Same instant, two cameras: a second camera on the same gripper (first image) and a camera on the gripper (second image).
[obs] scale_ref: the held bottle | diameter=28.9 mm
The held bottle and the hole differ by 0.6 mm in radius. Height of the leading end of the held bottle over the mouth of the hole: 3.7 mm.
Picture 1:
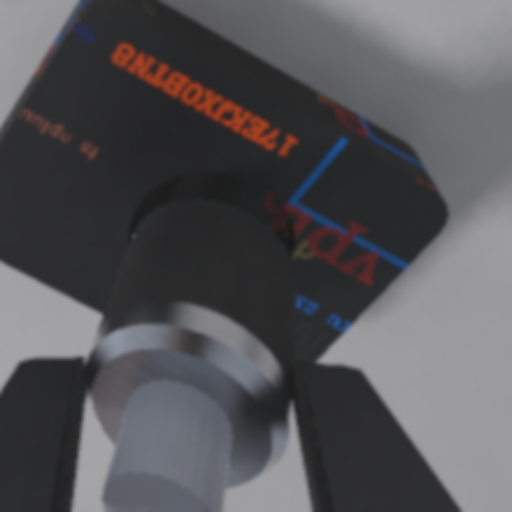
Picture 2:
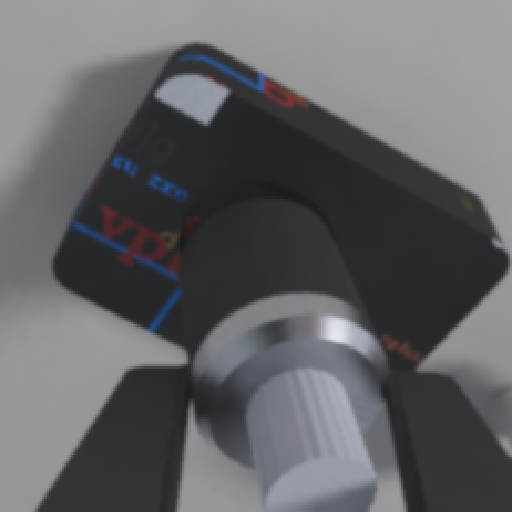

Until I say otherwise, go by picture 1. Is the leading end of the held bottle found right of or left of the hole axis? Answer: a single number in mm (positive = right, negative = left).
-0.1
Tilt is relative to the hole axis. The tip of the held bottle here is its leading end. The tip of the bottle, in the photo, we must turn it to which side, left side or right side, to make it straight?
left
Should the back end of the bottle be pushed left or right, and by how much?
Right, 12°
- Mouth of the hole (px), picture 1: [211, 241]
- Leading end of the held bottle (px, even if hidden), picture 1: [212, 260]
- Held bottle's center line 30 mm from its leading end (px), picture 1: [178, 423]
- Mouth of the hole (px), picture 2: [256, 247]
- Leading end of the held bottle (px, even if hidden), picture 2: [255, 258]
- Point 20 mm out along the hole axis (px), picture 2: [253, 336]
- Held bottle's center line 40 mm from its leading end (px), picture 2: [317, 484]
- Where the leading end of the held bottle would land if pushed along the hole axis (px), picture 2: [256, 244]
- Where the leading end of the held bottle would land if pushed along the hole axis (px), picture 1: [210, 245]
